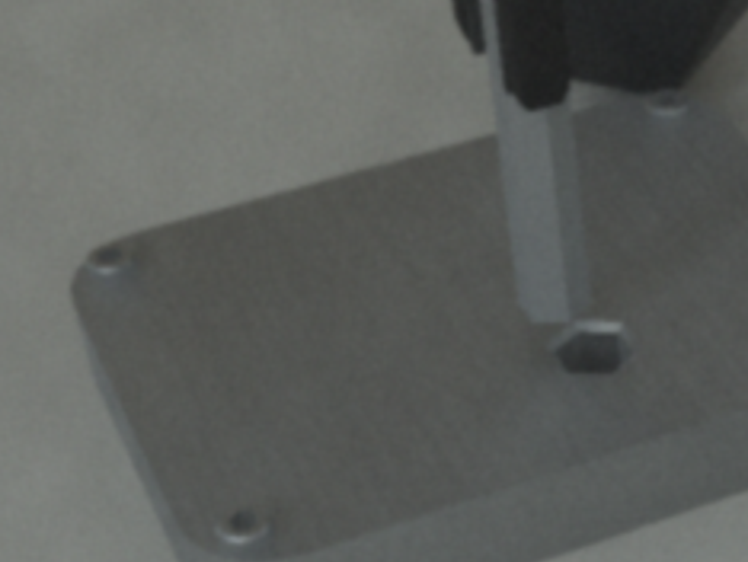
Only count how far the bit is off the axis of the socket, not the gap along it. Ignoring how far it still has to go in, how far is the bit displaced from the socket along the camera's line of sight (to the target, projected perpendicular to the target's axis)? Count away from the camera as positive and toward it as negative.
+2.6 mm
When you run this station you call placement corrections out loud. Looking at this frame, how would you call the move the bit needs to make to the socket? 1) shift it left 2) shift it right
2
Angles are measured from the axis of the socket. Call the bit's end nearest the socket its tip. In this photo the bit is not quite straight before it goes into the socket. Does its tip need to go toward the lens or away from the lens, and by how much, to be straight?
Away from the lens, 4°
